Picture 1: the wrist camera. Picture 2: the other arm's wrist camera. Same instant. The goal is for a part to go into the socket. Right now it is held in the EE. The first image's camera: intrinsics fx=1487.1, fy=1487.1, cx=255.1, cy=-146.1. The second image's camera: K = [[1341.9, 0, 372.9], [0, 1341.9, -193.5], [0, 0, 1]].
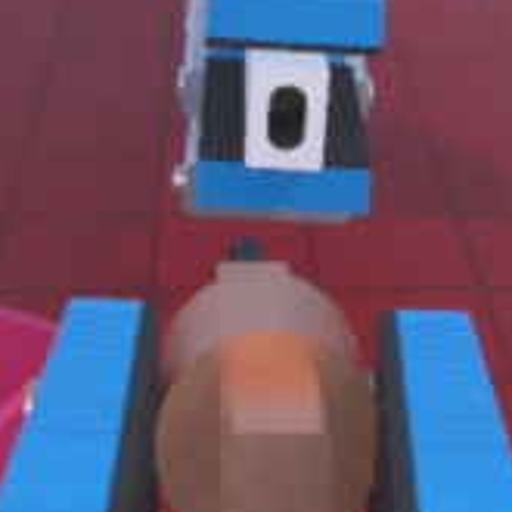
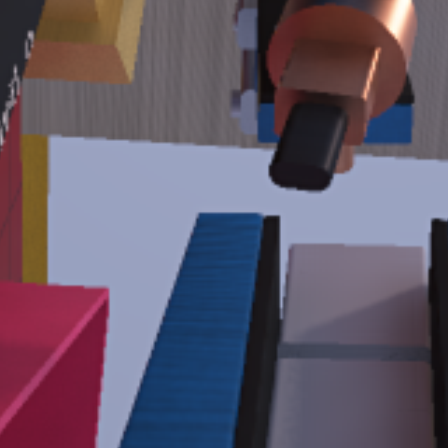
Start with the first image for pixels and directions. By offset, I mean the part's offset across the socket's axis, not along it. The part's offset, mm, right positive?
-5 mm

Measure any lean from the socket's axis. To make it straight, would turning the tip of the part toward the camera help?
Yes

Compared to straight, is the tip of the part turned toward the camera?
No

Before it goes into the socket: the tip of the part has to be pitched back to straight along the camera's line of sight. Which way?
Toward the lens

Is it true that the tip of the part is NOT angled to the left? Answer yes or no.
no

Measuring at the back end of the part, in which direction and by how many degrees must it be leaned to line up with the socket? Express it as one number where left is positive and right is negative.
+3°

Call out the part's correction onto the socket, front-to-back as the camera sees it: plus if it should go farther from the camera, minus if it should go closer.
-6 mm
